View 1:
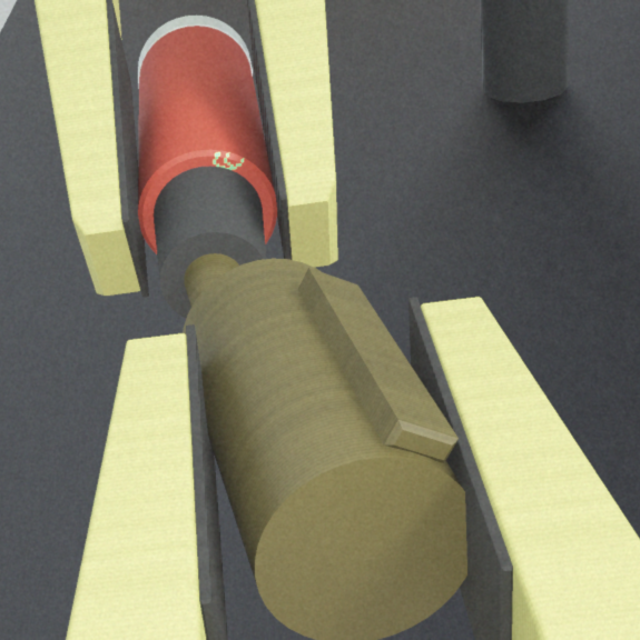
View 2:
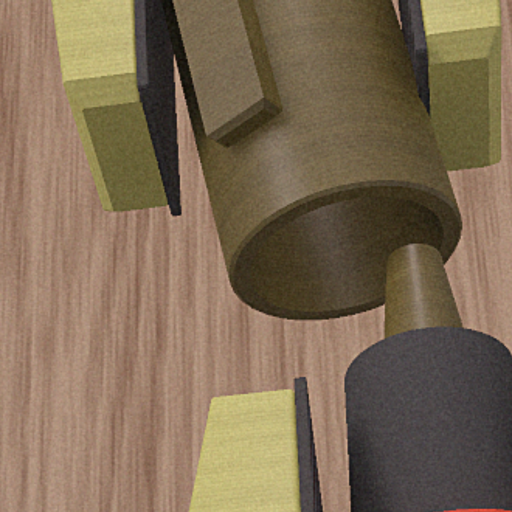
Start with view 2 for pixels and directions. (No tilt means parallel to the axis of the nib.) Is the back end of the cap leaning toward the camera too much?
Yes

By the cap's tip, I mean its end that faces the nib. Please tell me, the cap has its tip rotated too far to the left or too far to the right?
Too far to the right.

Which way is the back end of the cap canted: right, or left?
It's canted left.

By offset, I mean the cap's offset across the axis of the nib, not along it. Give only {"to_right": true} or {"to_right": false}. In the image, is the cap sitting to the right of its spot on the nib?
{"to_right": false}
